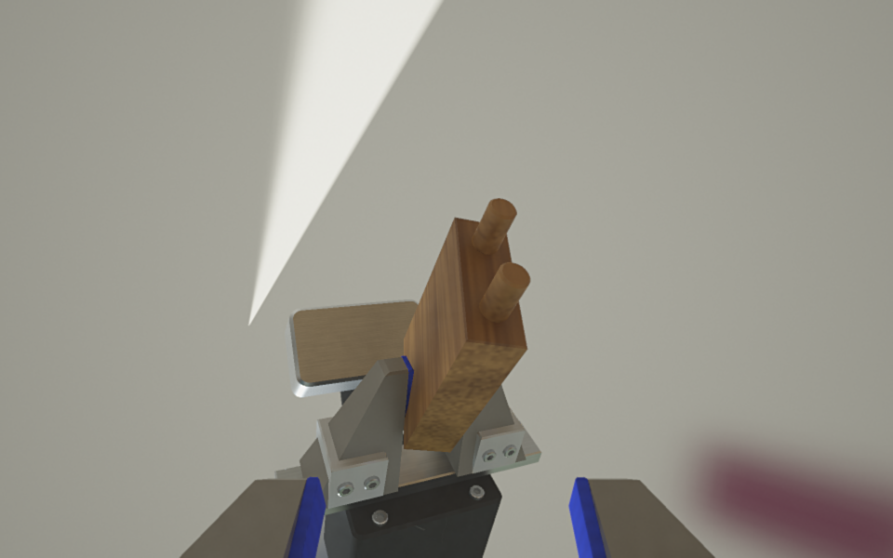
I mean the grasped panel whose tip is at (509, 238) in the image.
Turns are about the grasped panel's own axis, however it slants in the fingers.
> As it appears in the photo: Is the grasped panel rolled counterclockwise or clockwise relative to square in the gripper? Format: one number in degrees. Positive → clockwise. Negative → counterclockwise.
15

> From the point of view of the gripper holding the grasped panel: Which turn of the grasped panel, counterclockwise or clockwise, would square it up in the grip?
Clockwise

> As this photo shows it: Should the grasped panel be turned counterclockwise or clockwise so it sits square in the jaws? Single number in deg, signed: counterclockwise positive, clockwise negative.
15

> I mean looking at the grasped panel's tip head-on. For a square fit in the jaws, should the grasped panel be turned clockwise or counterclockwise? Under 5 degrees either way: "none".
Counterclockwise
